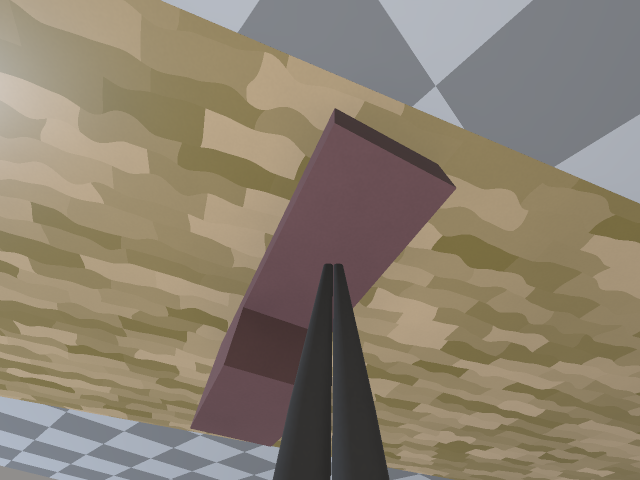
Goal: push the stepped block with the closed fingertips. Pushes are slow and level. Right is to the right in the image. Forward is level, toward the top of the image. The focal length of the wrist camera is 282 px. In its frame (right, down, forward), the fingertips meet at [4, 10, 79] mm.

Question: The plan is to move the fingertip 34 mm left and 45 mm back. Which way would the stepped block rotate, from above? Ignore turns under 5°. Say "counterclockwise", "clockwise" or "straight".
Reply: counterclockwise

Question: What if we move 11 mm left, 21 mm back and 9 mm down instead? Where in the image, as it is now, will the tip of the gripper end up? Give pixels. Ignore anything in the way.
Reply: [300, 300]

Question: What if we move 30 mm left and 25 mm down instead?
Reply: [248, 224]
